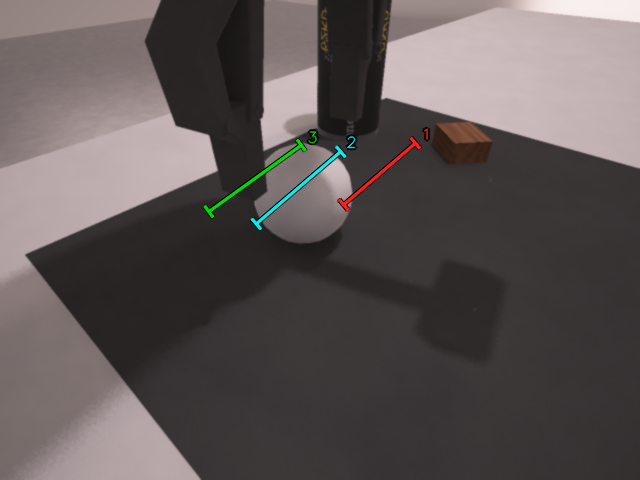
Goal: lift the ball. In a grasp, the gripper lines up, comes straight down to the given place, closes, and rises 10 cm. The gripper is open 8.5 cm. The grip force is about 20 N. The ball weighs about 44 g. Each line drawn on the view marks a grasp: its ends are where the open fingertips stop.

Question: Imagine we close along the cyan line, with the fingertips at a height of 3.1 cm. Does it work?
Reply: Yes
